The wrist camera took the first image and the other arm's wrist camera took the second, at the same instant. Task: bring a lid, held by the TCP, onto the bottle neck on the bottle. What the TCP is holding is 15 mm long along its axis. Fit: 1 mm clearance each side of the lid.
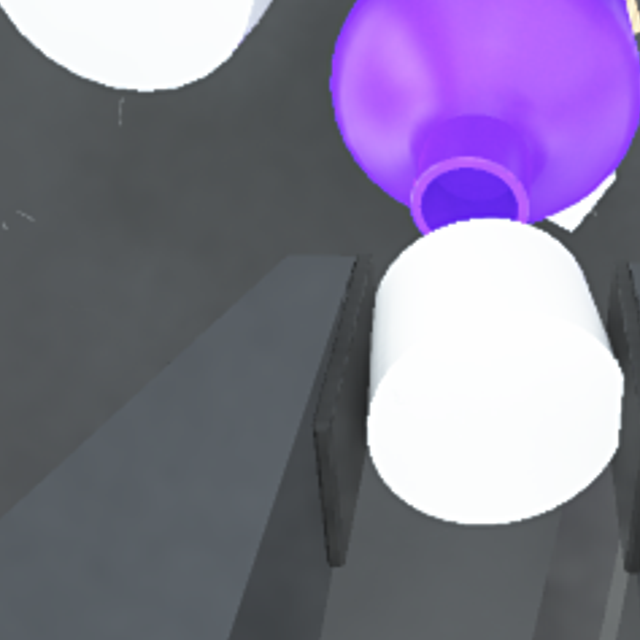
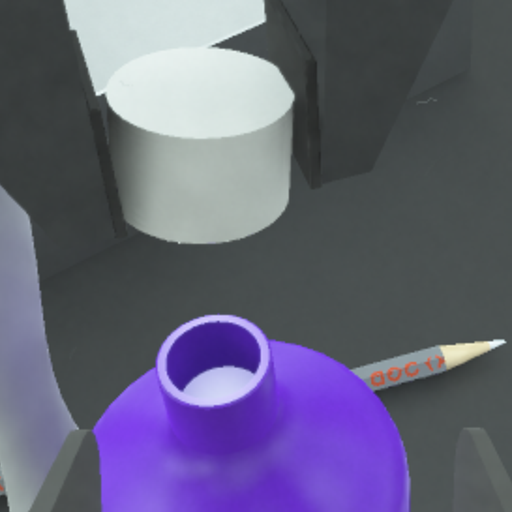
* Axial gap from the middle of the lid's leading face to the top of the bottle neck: 26 mm
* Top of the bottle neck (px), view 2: (213, 358)

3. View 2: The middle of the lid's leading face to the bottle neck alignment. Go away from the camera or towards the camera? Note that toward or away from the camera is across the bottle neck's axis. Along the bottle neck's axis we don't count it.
Towards

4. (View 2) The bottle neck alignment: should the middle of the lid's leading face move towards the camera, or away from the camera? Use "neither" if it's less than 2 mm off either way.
Towards
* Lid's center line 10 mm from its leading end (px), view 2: (200, 124)
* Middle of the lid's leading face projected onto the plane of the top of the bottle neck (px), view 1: (496, 172)
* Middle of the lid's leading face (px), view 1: (481, 313)
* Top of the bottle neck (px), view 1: (469, 208)
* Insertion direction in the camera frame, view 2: [0.07, 0.71, 0.70]
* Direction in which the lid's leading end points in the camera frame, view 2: [-0.06, 0.83, 0.56]
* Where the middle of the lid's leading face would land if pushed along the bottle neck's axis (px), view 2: (226, 319)

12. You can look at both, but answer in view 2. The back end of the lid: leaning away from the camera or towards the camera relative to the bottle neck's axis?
Away

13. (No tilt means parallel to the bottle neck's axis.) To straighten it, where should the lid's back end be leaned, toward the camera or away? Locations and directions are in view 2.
It should be leaned toward the camera.
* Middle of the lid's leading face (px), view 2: (200, 192)
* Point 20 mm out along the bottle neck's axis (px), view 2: (192, 262)
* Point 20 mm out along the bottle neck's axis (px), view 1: (453, 317)

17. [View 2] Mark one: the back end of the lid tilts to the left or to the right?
right

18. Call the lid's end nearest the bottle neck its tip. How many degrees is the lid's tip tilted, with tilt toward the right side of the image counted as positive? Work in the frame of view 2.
-9°
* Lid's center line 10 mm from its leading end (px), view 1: (493, 382)

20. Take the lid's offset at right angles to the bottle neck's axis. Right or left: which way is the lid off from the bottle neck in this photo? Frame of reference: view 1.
It's off to the right.

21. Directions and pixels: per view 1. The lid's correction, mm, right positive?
-3 mm

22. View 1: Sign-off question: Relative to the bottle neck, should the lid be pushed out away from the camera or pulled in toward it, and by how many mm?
Out away from the camera, 6 mm

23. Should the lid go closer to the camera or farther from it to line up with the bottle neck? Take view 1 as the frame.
Farther
